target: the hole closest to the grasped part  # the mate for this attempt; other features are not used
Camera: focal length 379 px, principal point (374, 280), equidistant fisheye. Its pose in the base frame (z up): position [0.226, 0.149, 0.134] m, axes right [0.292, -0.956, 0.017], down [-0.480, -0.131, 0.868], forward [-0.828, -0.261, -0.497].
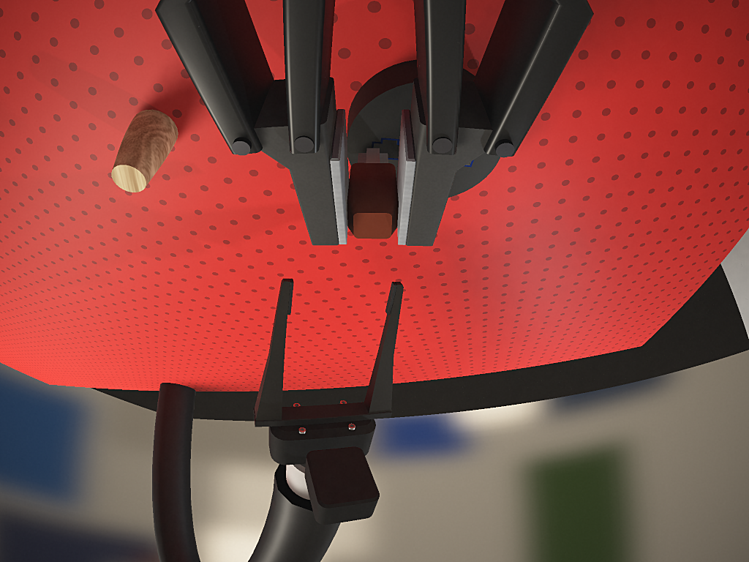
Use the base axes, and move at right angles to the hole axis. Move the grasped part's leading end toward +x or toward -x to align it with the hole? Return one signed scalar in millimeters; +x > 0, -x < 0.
4.4

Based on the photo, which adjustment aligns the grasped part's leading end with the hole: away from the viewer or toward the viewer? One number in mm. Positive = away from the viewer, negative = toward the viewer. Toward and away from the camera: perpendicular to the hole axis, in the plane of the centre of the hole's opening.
-2.4

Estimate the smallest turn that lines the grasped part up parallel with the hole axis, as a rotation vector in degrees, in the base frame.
[5, -14, 0]

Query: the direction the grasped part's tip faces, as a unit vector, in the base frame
[-0.24, -0.09, -0.97]

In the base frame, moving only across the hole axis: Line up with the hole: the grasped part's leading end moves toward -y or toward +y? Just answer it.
-y

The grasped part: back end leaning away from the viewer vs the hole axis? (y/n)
No

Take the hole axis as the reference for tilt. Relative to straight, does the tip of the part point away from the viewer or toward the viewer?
away

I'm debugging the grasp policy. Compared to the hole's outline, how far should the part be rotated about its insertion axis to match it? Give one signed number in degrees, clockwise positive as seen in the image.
5°

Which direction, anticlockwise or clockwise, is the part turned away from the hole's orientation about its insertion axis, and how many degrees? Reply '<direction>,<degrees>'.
anticlockwise,5

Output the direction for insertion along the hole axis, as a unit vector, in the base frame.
[0.00, 0.00, -1.00]
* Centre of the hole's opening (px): (388, 151)
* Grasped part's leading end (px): (373, 160)
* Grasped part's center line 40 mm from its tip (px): (372, 218)
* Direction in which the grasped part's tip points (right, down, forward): [0.00, -0.71, 0.70]
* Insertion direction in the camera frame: [-0.02, -0.87, 0.50]
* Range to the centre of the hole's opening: 15.4 cm
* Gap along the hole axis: 2.4 mm
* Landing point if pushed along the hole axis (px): (372, 156)
